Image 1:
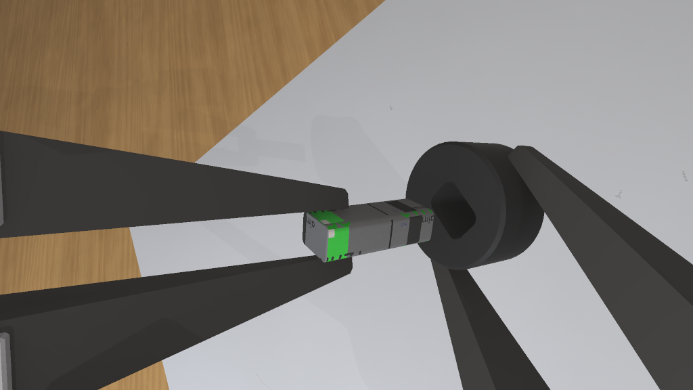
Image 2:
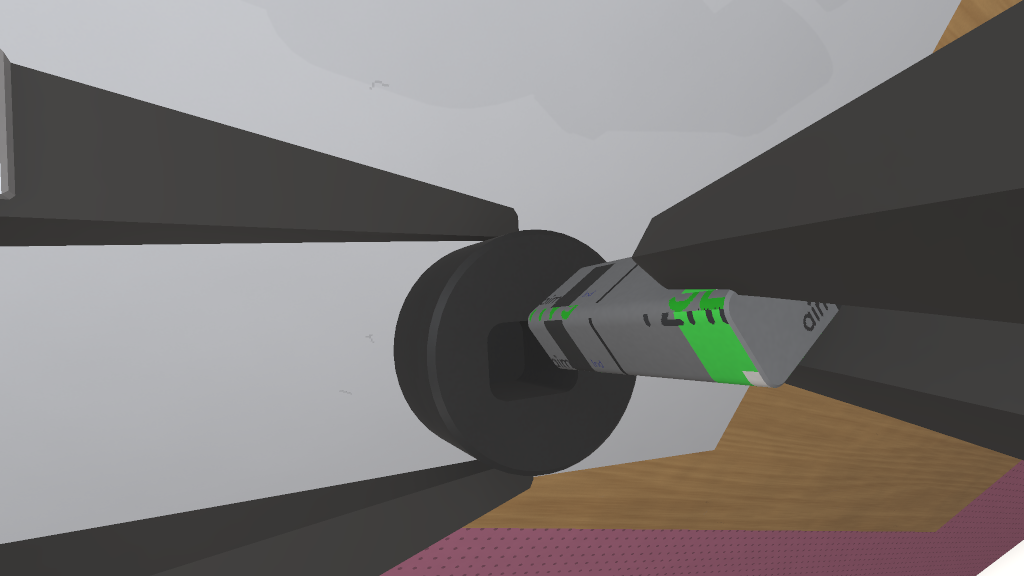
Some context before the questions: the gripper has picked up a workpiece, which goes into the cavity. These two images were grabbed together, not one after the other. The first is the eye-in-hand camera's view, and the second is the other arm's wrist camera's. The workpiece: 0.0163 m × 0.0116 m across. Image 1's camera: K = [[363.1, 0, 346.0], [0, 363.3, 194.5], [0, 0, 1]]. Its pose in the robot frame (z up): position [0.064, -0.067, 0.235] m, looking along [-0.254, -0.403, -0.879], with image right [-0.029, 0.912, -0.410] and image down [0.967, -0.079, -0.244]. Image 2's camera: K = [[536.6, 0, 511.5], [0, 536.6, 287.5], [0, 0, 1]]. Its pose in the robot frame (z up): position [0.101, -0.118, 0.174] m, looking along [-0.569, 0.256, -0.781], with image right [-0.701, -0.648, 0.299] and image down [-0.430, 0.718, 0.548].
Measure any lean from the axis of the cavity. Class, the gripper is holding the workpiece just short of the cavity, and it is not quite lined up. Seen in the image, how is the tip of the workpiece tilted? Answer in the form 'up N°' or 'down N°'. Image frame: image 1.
up 2°

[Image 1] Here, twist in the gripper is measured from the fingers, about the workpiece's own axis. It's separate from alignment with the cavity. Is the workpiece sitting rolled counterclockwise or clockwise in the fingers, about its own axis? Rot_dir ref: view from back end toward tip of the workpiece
clockwise

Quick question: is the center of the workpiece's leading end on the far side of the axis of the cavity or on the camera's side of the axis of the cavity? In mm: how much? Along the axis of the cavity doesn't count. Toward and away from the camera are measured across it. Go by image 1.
far side, 7.8 mm

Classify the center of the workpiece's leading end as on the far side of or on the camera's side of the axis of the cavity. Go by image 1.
far side

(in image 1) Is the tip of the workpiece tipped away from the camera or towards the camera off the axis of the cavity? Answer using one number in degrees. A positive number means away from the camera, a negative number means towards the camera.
-1

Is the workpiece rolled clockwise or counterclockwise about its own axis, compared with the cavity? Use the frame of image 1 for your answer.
counterclockwise

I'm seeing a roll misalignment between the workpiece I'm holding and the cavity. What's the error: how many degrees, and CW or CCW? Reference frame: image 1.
34° CCW

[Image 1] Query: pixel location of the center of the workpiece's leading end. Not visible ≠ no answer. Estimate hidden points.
[416, 219]

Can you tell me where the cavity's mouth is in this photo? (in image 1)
[452, 210]

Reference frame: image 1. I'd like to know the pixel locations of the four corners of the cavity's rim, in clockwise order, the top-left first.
[449, 177], [479, 219], [454, 243], [428, 201]

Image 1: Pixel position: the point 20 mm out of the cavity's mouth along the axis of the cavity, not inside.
[409, 214]

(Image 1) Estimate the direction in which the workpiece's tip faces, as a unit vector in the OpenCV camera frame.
[0.85, -0.09, 0.52]

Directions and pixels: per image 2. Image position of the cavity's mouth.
[534, 358]

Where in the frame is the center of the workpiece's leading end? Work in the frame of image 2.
[574, 317]

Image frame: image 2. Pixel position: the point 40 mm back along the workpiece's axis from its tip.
[780, 301]

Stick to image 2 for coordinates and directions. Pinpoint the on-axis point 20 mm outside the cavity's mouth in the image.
[599, 367]

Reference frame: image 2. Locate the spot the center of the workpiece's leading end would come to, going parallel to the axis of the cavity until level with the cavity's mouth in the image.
[544, 317]

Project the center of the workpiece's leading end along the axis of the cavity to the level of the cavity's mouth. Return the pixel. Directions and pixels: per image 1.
[436, 216]

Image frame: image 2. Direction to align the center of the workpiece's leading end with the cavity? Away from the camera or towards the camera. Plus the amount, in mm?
towards, 1.6 mm

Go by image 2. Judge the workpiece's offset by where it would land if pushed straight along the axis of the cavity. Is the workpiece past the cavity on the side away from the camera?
Yes

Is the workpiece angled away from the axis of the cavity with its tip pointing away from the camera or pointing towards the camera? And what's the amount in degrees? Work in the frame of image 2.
away, 1 degree
